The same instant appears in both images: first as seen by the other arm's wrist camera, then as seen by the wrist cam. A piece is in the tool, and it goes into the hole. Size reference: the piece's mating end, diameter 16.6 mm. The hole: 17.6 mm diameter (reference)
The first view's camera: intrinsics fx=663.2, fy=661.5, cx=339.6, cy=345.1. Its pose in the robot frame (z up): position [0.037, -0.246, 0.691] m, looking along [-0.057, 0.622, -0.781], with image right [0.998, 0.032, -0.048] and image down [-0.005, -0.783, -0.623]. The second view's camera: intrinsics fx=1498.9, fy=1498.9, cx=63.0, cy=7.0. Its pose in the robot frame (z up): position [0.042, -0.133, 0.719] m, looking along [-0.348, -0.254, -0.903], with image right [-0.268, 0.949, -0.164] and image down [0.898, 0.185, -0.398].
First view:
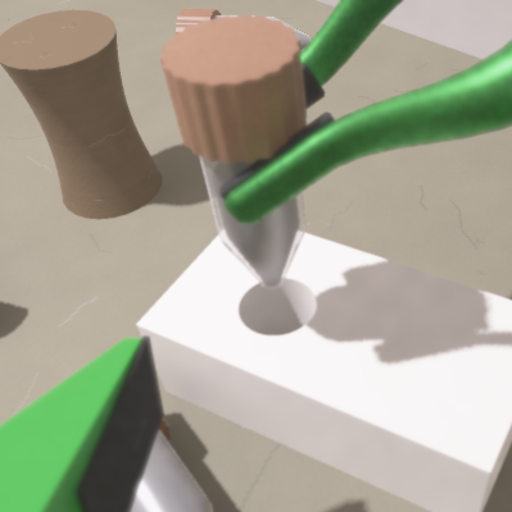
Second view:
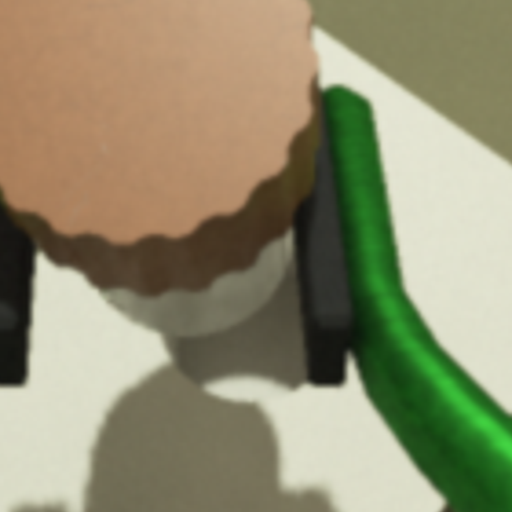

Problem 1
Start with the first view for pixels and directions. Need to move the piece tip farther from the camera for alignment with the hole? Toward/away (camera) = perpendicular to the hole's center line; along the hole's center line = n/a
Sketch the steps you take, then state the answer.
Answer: The first view: tip at (272,282), hole at (277,305)
The second view: tip at (200,274), hole at (248,303)
Let g be the gap along the axis, d the offset away from the first view's camera, and s the offset to the right in the first view
s ≈ -0.1 mm
In the first view it looks 4.8 mm out along the axis: 0.68 g + 0.73 d = 4.8
In the second view it looks -3.4 mm across the axis (right is positive): 0.97 d - 0.23 s = -3.4
Solving: g = 10.8 mm, d = -3.5 mm
Answer: yes

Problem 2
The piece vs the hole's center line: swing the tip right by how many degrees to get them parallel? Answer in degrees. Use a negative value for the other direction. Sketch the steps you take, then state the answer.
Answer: Tip at (272,282)
30 mm back along its center line: (250,160)
If it were straight, that would be at (250,161)
The difference has a component of 0.2 px right
At about 5.85 px/mm, that's 0.2 / 5.85 = 0.0 mm
Its upper end leans asin(0.0 / 30) = 0° that way
Answer: 0
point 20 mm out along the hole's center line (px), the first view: (265,238)
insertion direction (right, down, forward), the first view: [0.05, 0.62, 0.78]
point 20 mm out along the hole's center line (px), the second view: (235,248)
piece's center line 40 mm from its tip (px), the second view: (149,120)
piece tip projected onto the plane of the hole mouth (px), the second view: (209,302)
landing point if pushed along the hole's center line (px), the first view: (279,317)
